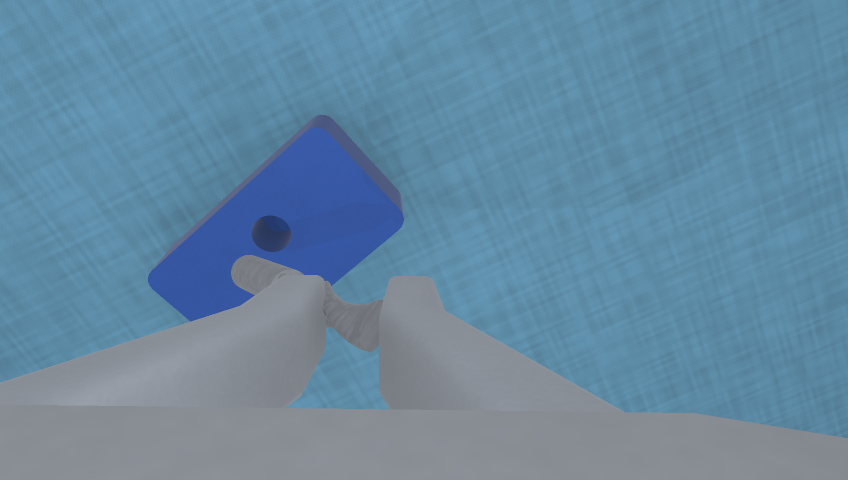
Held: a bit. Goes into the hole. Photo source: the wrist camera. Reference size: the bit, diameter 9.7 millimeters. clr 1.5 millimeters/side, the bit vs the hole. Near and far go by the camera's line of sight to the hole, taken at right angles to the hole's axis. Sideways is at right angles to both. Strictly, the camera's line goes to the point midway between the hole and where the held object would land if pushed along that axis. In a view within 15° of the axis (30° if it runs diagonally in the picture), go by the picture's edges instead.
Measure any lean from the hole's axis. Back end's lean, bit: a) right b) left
a
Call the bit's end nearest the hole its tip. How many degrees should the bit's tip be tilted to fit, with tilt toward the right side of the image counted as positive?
19°
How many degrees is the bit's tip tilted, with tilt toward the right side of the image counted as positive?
-19°
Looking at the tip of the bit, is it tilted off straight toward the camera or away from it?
Away
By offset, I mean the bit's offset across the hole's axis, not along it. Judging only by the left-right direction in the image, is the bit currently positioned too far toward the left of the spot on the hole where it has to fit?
Yes
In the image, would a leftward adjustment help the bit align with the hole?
No
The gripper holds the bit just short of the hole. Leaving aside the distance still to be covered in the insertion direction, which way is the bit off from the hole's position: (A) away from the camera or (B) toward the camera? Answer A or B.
A
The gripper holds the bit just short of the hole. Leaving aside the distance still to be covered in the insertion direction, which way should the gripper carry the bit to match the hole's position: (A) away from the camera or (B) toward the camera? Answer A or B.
B
